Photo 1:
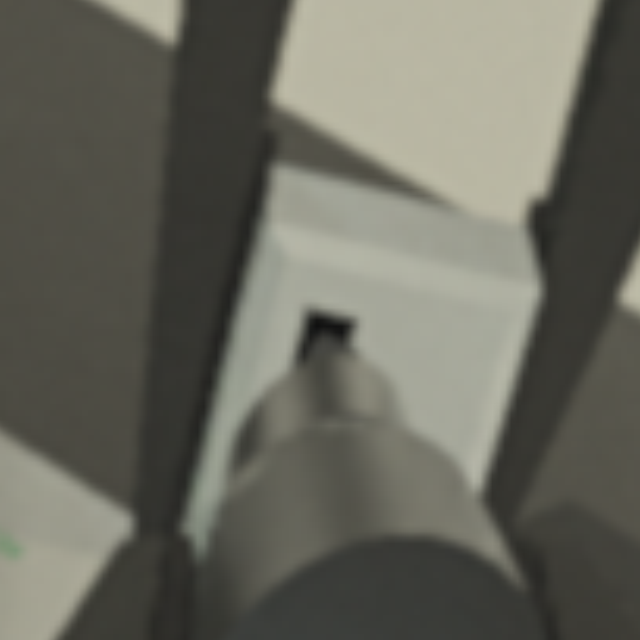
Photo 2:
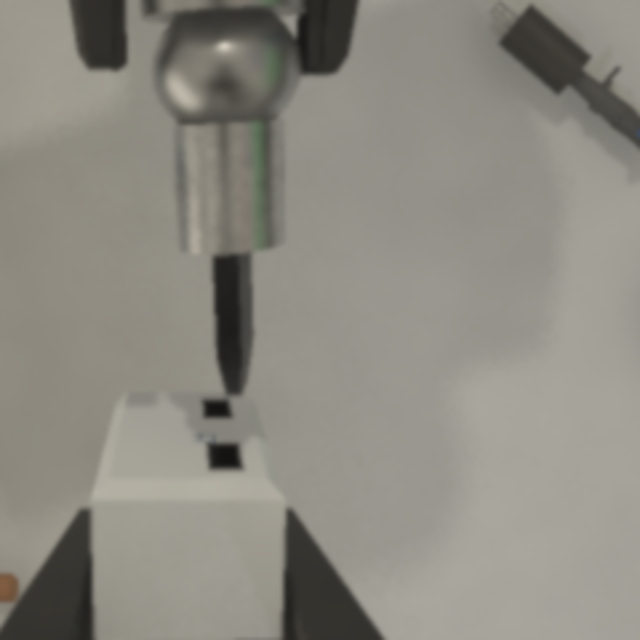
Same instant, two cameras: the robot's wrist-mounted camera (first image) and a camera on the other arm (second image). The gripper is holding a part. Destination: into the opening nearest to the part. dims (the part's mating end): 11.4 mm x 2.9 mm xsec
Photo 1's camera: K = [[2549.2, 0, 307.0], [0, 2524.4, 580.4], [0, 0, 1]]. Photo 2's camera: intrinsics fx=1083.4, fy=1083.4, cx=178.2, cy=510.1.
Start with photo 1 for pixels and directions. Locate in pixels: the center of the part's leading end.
[303, 390]

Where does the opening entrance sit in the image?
[312, 388]

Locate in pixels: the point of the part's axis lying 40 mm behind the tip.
[339, 598]

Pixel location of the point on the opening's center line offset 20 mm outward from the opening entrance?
[309, 484]

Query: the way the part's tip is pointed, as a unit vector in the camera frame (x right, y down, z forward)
[-0.05, -0.38, 0.93]

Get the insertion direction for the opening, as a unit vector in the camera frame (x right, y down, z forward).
[0.01, -0.41, 0.91]

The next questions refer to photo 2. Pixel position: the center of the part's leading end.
[237, 389]

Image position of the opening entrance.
[224, 456]

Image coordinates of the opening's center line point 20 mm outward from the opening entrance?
[226, 285]

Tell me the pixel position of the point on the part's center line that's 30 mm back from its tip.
[227, 108]

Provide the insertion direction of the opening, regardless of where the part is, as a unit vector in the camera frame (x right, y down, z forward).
[0.00, 0.95, 0.31]

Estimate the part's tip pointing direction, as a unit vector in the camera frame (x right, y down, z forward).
[0.05, 0.94, 0.35]

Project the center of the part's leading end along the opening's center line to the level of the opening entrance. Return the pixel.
[236, 462]

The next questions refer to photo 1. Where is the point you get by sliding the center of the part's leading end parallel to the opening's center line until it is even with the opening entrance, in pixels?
[304, 352]

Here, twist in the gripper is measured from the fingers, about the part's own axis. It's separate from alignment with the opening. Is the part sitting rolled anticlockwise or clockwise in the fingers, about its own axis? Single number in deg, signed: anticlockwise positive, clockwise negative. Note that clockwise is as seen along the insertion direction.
-24

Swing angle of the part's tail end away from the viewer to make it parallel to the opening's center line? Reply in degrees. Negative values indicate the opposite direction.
2

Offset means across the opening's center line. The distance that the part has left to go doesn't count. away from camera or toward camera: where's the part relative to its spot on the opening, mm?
toward camera, 2.8 mm

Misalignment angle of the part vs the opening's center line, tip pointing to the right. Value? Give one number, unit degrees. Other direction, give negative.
-4

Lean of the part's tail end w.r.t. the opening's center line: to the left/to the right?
right

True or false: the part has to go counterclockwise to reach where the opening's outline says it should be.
True.

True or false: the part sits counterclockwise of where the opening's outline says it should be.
False.

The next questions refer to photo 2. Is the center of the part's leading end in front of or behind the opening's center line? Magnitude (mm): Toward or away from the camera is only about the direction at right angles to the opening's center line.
in front, 2.6 mm
